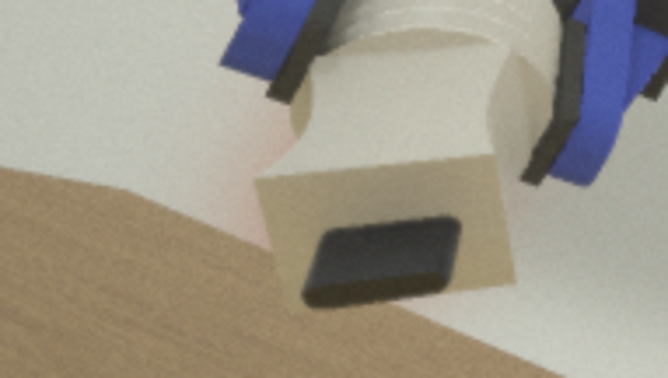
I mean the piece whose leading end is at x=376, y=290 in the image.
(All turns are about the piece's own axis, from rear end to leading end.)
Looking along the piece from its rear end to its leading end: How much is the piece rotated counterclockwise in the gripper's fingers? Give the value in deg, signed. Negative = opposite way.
-32
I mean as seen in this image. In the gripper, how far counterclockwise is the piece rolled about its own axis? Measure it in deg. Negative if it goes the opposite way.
32
